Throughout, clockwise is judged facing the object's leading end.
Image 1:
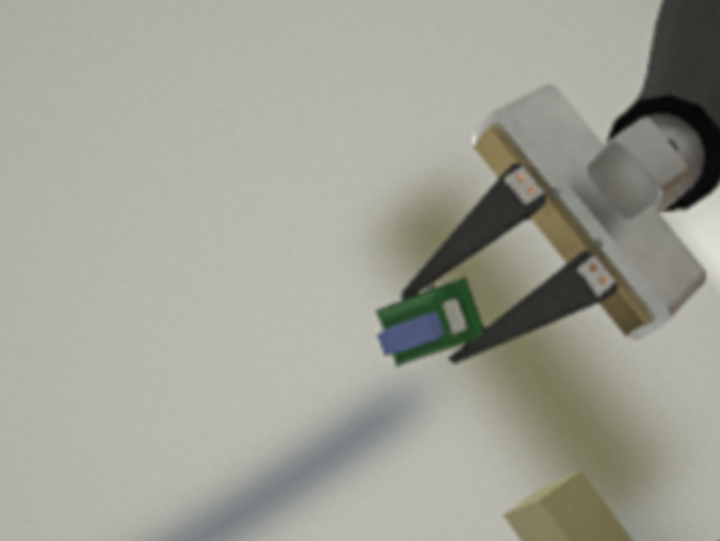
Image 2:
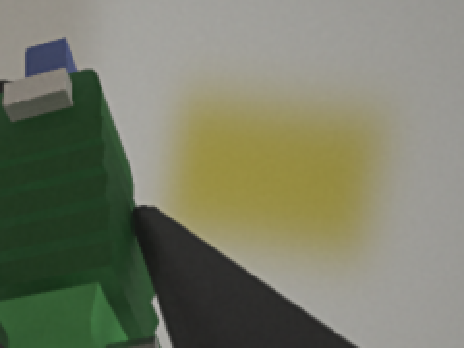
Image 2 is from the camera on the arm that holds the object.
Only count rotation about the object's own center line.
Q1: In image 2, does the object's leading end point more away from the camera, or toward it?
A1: Away
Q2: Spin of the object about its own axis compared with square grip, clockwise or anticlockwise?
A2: Clockwise
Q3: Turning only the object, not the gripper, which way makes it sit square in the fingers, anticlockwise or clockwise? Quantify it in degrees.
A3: Anticlockwise, 19°
